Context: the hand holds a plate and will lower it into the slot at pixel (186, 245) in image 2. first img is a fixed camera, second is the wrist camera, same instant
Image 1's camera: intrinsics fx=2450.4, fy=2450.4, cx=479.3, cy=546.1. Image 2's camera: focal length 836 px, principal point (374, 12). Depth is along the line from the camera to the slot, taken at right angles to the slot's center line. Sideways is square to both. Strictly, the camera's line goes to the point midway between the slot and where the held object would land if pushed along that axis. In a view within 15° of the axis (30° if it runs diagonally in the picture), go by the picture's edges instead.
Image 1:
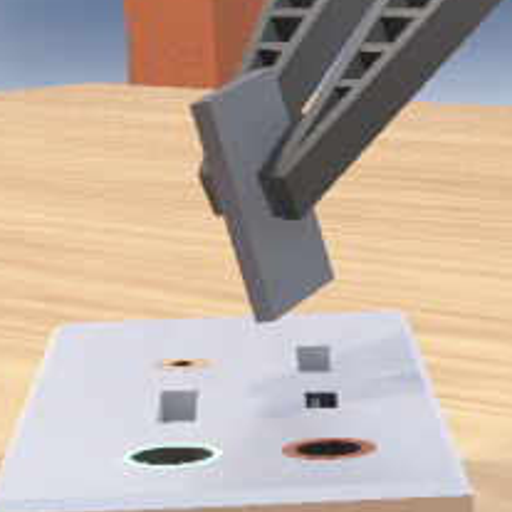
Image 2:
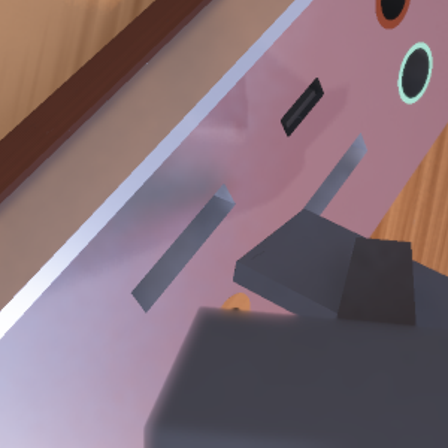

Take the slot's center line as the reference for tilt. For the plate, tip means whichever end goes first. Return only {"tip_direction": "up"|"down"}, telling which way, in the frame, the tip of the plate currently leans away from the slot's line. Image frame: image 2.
{"tip_direction": "up"}
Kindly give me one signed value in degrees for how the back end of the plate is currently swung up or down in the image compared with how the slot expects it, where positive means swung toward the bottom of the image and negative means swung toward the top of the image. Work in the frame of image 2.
+2°
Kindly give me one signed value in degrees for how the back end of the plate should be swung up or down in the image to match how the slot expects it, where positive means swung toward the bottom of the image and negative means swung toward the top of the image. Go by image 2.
-2°
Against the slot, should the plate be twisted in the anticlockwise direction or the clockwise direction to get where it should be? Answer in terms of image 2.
anticlockwise
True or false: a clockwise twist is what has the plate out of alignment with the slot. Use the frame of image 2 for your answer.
True
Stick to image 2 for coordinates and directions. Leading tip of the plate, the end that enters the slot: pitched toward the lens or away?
Toward the lens
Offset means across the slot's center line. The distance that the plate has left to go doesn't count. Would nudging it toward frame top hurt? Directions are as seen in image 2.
Yes
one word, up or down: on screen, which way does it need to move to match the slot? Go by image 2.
down
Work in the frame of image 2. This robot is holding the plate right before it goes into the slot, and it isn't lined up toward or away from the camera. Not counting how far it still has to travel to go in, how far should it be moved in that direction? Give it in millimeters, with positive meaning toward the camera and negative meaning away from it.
+5.7 mm
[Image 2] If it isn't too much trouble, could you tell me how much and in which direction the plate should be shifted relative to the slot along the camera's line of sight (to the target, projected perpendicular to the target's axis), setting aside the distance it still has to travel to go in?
5.7 mm toward the camera
